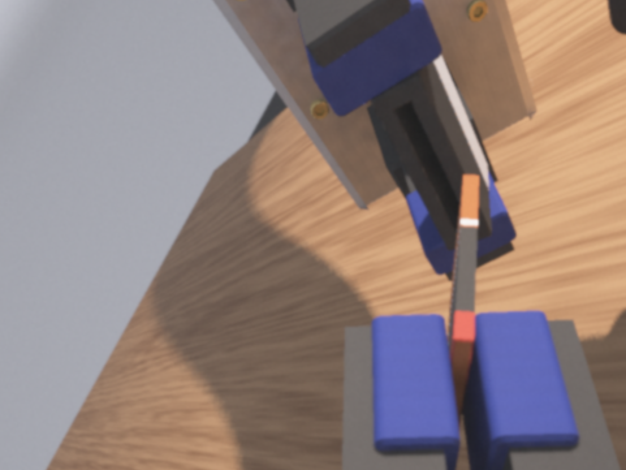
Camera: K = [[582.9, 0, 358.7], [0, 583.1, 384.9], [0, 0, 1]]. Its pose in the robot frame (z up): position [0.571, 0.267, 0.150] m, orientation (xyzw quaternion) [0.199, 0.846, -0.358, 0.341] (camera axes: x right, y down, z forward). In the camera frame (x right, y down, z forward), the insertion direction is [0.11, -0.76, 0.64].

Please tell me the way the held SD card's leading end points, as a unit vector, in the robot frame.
[-0.27, -0.96, -0.06]

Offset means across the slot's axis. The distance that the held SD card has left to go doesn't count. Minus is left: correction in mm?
-4.3 mm

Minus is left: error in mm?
4.3 mm

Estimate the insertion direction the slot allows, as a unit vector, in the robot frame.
[-0.24, -0.97, -0.05]

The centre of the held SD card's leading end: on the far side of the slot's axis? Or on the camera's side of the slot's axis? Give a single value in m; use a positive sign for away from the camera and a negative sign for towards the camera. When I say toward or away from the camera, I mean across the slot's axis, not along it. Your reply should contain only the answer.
0.0051

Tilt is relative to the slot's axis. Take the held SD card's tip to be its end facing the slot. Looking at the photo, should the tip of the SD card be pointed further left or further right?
It should be pointed further left.

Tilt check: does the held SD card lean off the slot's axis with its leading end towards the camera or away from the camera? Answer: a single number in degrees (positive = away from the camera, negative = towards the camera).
-1

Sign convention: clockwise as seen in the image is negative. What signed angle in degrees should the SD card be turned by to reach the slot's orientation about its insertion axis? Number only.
27

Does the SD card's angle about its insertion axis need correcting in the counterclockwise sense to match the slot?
Yes.

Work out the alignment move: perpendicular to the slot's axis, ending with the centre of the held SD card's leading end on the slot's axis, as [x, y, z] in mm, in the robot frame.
[-0.1, -0.3, 6.7]

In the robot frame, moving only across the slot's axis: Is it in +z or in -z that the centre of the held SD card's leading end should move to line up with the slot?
+z

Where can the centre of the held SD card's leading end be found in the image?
[462, 245]

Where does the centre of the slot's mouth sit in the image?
[436, 174]

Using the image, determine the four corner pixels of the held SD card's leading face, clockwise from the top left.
[463, 174], [478, 174], [462, 303], [449, 302]

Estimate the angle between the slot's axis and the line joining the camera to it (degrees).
30

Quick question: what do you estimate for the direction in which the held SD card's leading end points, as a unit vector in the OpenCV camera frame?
[0.14, -0.77, 0.62]

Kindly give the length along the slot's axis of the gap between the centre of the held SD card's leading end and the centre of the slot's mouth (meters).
0.0120

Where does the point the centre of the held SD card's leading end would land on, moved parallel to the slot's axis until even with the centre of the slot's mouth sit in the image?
[462, 202]

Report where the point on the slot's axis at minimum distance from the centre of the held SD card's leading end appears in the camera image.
[434, 217]

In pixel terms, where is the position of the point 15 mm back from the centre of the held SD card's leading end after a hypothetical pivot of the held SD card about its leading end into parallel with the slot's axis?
[463, 311]
